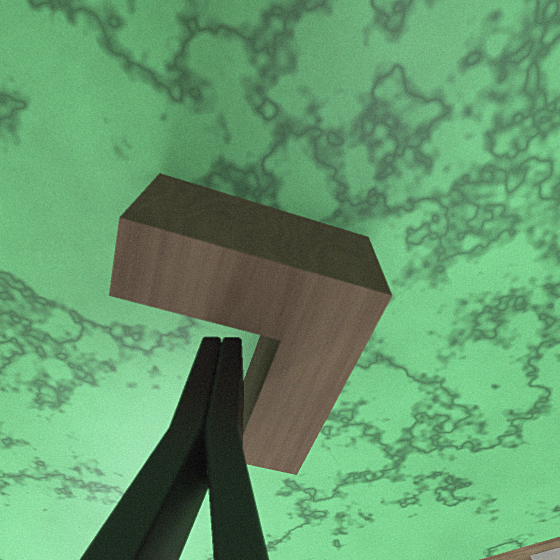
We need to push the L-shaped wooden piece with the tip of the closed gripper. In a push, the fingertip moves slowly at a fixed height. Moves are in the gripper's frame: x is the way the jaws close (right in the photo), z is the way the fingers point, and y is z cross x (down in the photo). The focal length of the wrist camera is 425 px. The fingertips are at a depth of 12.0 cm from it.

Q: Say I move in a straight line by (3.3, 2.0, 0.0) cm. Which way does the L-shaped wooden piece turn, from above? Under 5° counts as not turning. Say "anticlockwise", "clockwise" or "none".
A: anticlockwise

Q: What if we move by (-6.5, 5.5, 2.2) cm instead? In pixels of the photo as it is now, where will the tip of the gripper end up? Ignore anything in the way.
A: (72, 434)

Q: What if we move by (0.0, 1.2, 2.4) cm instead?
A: (234, 347)

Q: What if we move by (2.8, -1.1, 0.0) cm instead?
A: (326, 339)

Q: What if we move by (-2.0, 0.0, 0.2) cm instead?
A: (155, 360)

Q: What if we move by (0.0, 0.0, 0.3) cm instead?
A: (225, 360)

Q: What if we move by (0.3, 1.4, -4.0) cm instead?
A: (216, 544)
